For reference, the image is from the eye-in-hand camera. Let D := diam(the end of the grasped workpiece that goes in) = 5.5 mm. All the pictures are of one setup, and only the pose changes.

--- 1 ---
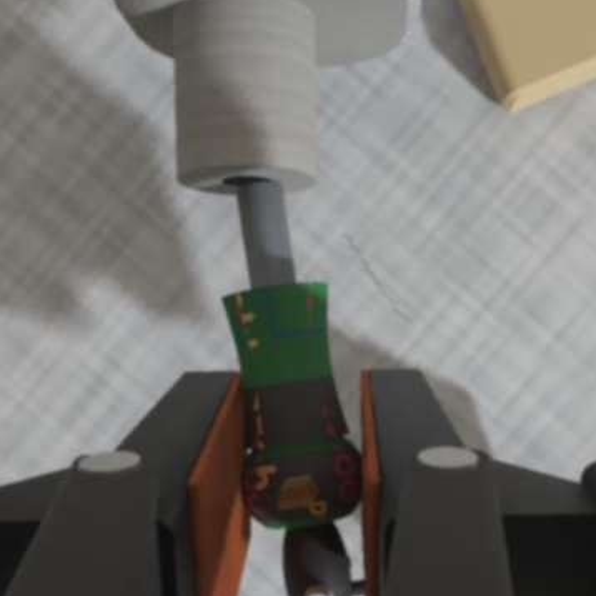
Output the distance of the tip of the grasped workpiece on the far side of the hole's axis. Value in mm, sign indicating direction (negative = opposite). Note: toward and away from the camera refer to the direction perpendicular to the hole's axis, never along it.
0.6
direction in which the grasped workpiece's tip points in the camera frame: [-0.15, -0.99, -0.05]

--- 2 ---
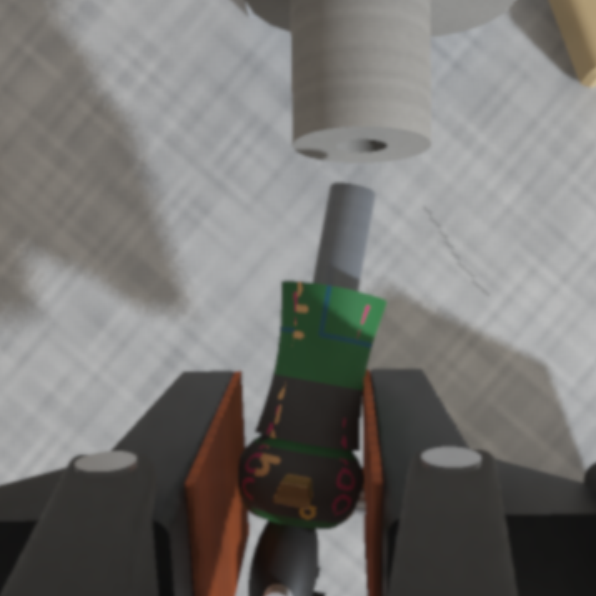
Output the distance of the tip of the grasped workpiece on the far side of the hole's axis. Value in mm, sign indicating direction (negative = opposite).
0.4
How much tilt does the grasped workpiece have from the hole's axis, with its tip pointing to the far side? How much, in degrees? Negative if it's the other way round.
0
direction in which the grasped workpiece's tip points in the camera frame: [0.18, -0.98, -0.04]

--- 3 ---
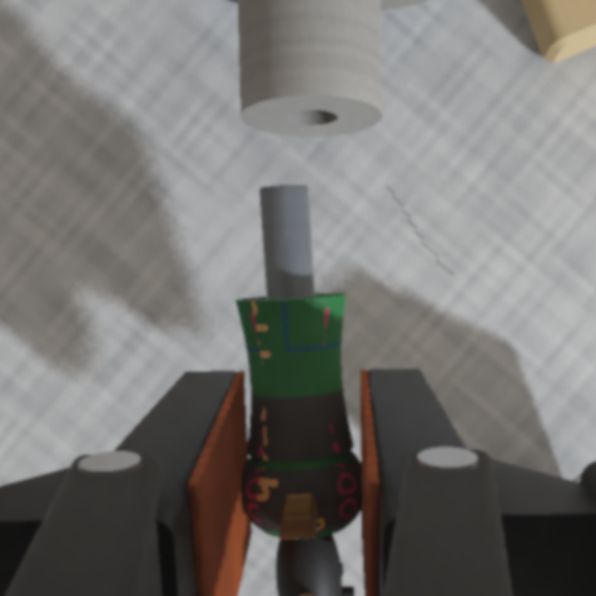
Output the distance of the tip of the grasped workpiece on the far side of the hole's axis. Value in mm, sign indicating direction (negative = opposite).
-2.3
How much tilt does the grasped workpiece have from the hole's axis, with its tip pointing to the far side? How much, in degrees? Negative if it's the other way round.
-8
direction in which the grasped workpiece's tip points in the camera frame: [-0.05, -0.98, -0.20]
